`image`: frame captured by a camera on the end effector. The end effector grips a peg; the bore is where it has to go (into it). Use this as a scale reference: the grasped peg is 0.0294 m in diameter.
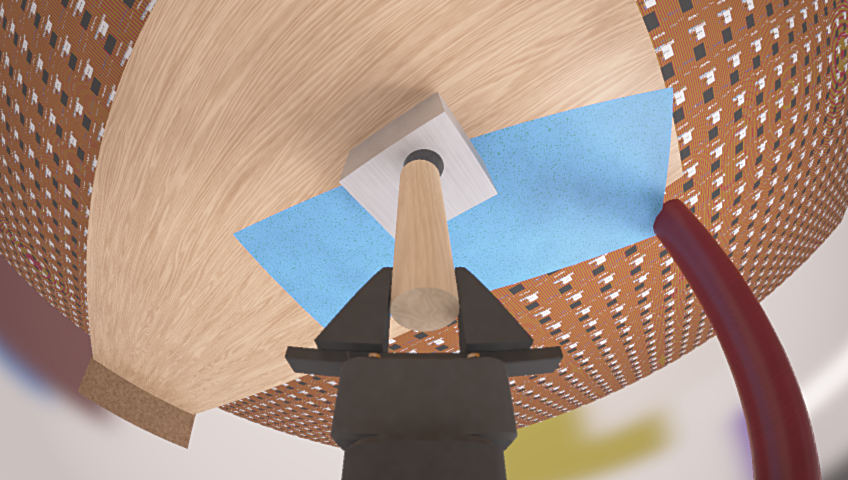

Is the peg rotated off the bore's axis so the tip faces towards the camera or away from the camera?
away
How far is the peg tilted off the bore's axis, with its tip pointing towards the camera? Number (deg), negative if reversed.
-4
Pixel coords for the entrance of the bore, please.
(423, 167)
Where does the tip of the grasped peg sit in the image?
(419, 177)
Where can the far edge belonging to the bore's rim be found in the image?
(425, 184)
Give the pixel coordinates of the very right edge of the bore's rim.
(443, 165)
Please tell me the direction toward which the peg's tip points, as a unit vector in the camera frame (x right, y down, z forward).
[-0.03, -0.61, 0.79]
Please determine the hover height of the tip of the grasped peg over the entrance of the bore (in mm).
14.6 mm
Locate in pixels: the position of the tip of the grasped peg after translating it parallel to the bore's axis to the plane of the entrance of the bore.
(419, 168)
